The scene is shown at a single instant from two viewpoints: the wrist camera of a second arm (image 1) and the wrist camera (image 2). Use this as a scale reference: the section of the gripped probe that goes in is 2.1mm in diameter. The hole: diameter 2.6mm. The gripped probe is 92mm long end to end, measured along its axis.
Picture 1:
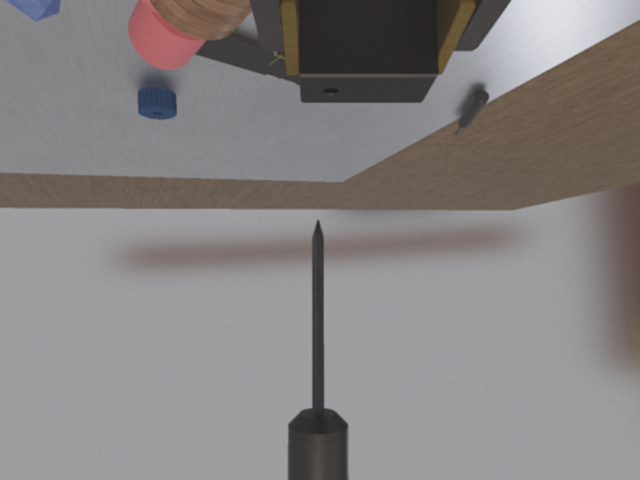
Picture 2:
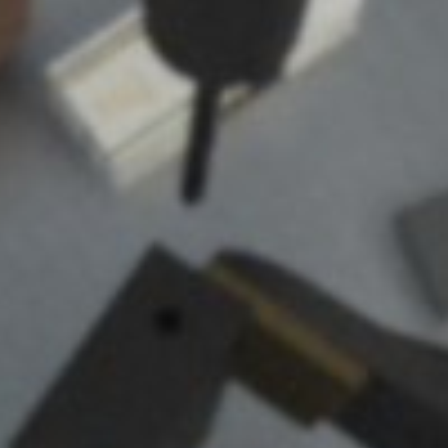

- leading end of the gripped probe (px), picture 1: (318, 219)
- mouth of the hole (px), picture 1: (330, 91)
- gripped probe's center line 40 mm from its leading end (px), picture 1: (318, 453)
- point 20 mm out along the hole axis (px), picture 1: (331, 201)
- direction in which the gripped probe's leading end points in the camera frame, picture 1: [0.00, -1.00, 0.08]
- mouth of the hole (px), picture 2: (168, 318)
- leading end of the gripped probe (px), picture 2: (189, 205)
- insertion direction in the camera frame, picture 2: [0.01, 0.21, 0.98]
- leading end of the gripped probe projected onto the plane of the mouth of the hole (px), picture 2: (171, 291)
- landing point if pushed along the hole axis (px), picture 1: (318, 94)
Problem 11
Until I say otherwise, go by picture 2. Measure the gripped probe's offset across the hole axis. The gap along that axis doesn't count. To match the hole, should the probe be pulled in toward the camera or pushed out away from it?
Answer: Pulled in
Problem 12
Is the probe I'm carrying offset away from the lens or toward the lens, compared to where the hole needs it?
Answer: It's offset away from the lens.
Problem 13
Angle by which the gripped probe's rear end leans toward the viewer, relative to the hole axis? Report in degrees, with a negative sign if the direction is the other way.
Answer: 0
